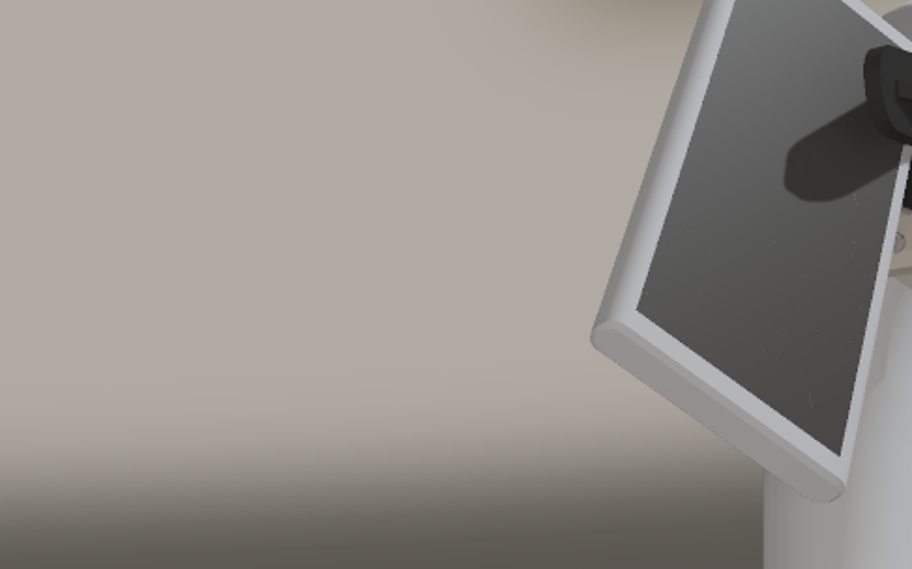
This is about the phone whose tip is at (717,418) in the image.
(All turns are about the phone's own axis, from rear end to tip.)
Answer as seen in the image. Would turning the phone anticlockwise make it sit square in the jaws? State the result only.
no
